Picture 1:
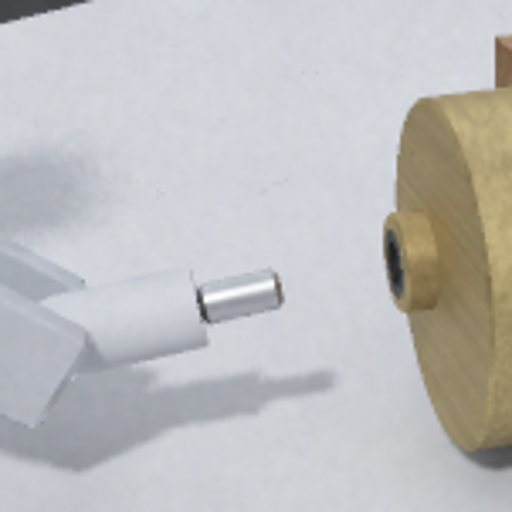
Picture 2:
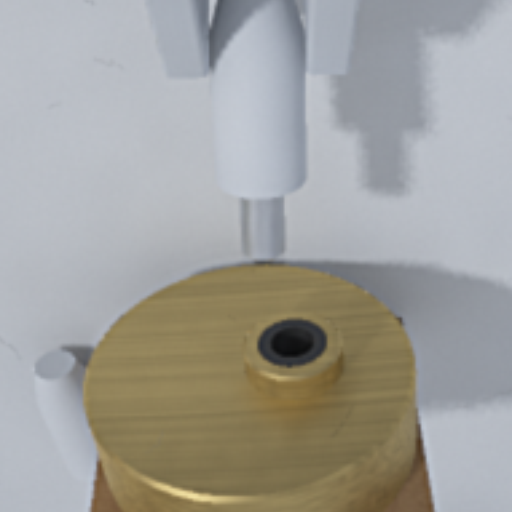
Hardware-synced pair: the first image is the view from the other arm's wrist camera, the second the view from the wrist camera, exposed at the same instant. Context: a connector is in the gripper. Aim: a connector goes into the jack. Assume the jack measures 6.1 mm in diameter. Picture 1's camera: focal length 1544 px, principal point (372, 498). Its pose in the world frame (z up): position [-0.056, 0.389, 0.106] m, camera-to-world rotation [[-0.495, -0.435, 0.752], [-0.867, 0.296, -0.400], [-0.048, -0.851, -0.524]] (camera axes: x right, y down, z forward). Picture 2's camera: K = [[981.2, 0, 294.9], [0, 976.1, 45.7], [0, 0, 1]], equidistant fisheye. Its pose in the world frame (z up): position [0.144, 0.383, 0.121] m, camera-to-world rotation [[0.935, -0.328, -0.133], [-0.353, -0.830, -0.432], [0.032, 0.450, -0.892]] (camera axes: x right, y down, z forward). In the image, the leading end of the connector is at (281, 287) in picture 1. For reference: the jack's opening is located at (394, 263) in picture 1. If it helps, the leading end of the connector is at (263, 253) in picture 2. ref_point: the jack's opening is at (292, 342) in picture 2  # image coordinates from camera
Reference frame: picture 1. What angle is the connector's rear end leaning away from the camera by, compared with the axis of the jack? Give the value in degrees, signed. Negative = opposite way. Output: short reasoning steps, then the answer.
If it were straight, the connector would be seen about 82° from end-on
It's seen about 88° from end-on
Its rear end leans 88 - 82 = 6° away from the camera, so its tip points toward the camera
Answer: 6
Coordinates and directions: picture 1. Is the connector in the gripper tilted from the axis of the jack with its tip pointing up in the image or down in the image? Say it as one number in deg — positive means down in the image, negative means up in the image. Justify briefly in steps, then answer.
Tip at (281, 287)
20 mm back along its center line: (131, 321)
If it were straight, that would be at (129, 308)
The difference has a component of 13.0 px down in the image
At about 7.72 px/mm, that's 13.0 / 7.72 = 1.7 mm
Its rear end leans asin(1.7 / 20) = 5° that way, so its tip points up in the image
Answer: -5
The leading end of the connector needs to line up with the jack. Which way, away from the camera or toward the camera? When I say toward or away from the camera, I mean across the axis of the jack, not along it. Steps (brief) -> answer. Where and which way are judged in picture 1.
Picture 1: tip at (281, 287), jack at (394, 263)
Picture 2: tip at (263, 253), jack at (292, 342)
Let g be the gap along the axis, d the offset away from picture 1's camera, and s the offset downward in picture 1
s ≈ 1.0 mm
In picture 1 it looks 15.2 mm out along the axis: 0.98 g + 0.21 d = 15.2
In picture 2 it looks -2.3 mm across the axis (right is positive): 0.93 d - 0.36 s = -2.3
Solving: g = 16.0 mm, d = -2.1 mm
Answer: away
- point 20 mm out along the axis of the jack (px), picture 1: (247, 284)
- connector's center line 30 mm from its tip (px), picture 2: (256, 28)
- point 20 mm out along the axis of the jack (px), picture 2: (279, 227)
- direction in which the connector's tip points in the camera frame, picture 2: [0.01, 0.94, 0.34]
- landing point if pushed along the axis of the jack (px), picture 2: (275, 343)
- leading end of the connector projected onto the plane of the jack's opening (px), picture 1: (398, 270)
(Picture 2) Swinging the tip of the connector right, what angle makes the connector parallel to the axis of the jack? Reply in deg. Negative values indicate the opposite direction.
4
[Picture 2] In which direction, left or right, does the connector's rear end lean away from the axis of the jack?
right
